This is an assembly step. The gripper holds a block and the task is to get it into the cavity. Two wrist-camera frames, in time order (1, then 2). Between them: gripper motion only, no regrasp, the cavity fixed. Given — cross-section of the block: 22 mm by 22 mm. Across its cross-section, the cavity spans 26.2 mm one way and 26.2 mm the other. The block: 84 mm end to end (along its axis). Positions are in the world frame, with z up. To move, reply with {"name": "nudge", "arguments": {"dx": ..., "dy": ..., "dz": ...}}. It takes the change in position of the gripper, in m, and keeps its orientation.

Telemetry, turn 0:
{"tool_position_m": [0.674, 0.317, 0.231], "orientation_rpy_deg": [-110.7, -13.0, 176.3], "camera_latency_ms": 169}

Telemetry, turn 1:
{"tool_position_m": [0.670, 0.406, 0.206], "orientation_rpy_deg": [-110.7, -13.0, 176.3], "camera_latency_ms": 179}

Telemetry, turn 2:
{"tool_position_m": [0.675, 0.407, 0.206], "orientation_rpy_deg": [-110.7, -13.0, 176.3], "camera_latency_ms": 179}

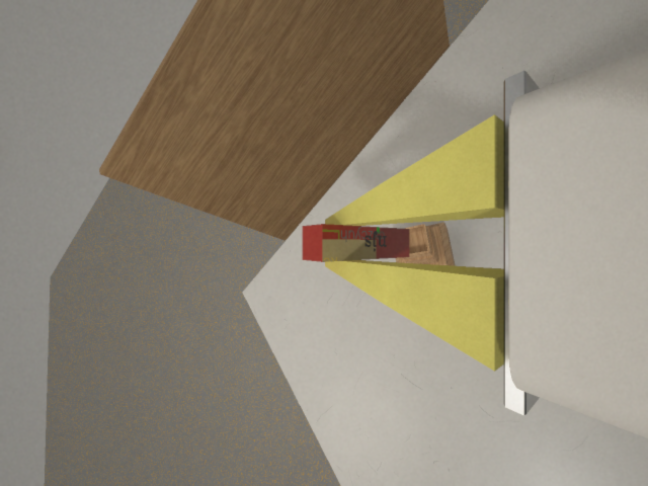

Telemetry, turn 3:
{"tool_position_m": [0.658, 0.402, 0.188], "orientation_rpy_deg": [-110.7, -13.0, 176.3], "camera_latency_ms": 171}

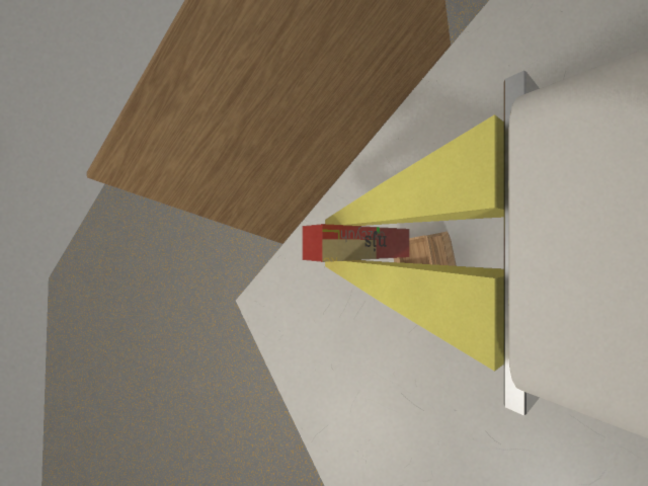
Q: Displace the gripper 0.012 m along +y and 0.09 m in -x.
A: {"name": "nudge", "arguments": {"dx": -0.090, "dy": 0.012, "dz": 0.000}}
